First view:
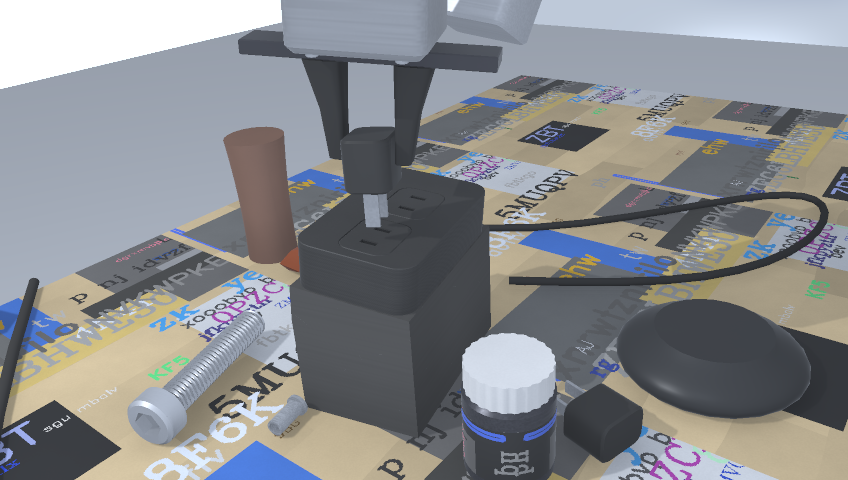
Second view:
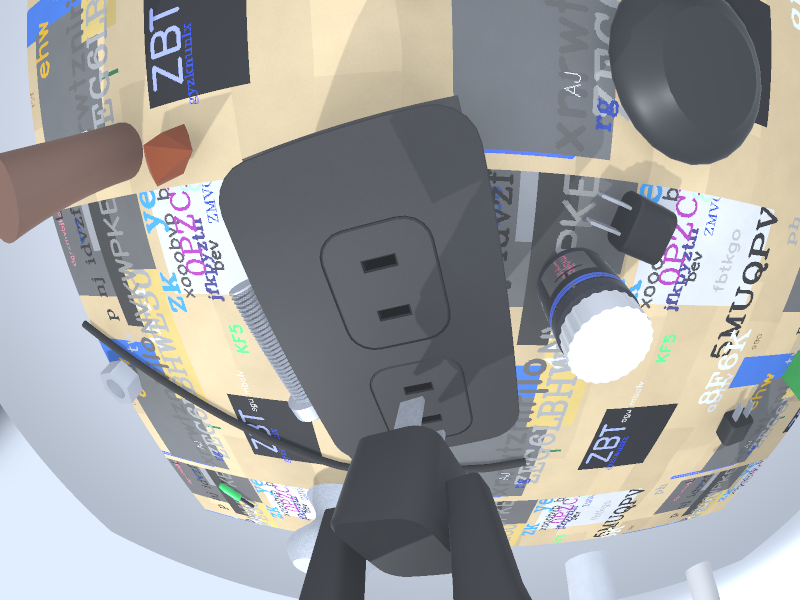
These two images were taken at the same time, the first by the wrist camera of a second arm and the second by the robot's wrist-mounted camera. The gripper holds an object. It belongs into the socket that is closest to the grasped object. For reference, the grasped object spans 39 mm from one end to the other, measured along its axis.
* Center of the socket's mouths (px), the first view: (375, 236)
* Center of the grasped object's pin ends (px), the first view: (377, 222)
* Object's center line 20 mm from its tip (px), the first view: (373, 177)
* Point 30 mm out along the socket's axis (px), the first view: (375, 172)
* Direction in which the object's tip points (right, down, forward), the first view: [0.06, 0.93, 0.37]
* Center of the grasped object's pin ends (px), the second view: (423, 417)
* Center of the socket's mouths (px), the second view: (423, 404)
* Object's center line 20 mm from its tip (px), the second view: (413, 478)
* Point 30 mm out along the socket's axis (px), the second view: (429, 498)
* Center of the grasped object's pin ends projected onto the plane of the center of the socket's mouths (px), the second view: (422, 401)
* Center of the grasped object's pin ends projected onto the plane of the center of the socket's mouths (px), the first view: (377, 234)

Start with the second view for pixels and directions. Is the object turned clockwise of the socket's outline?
No.

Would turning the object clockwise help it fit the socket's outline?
Yes.

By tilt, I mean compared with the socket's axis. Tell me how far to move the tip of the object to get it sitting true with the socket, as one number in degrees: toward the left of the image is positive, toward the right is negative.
9°

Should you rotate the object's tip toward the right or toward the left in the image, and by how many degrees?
Toward the left, 9°

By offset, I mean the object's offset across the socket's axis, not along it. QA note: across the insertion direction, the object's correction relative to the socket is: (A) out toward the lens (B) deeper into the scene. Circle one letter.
B

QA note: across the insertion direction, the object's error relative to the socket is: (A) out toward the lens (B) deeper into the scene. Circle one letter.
A

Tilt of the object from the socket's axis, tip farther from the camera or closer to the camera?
Farther

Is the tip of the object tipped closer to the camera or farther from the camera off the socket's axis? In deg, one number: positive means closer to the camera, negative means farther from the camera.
-3
